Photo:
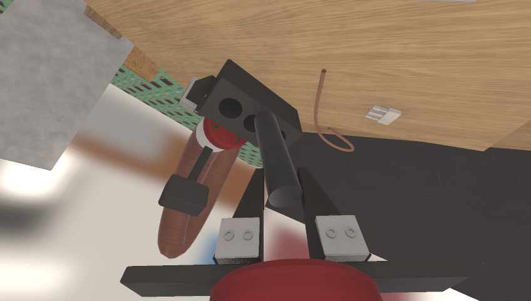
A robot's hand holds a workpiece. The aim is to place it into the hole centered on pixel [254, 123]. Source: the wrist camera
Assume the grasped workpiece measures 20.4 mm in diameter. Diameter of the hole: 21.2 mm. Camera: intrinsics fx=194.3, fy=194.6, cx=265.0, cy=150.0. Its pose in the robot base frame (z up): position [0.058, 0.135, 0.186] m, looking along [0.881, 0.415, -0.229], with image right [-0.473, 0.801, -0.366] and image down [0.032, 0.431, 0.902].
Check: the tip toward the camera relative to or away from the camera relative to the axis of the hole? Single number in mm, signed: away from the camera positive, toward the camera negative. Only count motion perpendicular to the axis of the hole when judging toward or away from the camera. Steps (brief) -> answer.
Tip at (264, 120), hole at (254, 123)
Gap along the axis ≈ 2.3 mm
Pushed straight in, it lands at (264, 119)
Its miss has a component of 5.0 px toward the camera
Scale that way ≈ 0.88 px/mm
Offset = 5.0 / 0.88 = 5.7 mm
Answer: -5.7
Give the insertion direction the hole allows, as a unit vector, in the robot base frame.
[0.62, 0.00, -0.78]
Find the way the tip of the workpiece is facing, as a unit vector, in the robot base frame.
[0.72, -0.07, -0.69]
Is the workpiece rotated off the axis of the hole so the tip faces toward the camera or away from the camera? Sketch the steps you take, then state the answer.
Tip at (264, 120)
50 mm back along its center line: (274, 155)
If it were straight, that would be at (265, 159)
The difference has a component of 3.6 px toward the camera
At about 0.96 px/mm, that's 3.6 / 0.96 = 3.8 mm
Its rear end leans asin(3.8 / 50) = 4° that way, so its tip points away from the camera
Answer: Away
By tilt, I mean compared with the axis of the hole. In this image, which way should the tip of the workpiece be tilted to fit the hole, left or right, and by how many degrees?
Right, 7 degrees
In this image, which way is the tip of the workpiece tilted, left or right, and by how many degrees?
Left, 7 degrees
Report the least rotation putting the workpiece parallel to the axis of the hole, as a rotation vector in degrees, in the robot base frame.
[3, 8, 2]
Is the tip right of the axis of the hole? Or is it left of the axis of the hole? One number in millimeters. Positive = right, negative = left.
9.9
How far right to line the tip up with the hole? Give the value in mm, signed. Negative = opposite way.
-9.9
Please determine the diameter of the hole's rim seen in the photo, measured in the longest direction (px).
22 px
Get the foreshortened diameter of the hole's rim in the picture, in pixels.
18 px
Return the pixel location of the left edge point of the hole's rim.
(243, 123)
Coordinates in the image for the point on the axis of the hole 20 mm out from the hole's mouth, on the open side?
(253, 137)
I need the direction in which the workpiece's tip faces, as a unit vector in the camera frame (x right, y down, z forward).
[-0.14, -0.63, 0.77]
